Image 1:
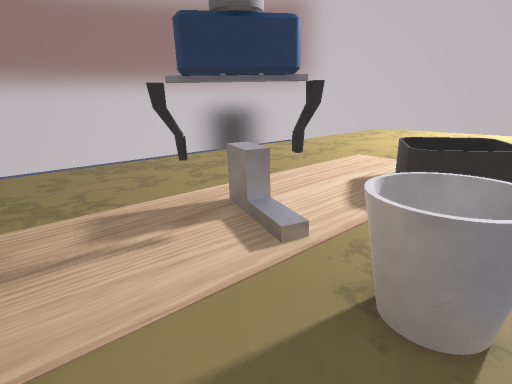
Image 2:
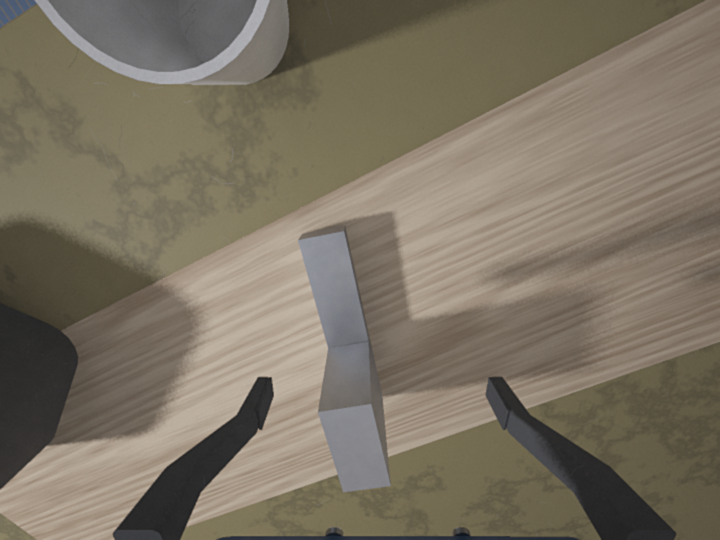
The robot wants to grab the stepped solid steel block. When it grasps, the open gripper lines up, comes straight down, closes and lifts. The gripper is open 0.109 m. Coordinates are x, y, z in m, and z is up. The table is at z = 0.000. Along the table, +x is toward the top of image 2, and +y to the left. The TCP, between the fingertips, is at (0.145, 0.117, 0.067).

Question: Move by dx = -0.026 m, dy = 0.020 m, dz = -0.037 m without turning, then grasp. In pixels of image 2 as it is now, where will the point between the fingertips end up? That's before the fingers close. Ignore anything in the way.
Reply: (344, 377)

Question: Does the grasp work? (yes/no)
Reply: yes

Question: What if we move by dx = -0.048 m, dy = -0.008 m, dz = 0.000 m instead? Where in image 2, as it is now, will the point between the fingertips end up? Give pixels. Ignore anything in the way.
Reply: (392, 454)

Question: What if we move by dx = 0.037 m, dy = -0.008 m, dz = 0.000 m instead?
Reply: (399, 322)
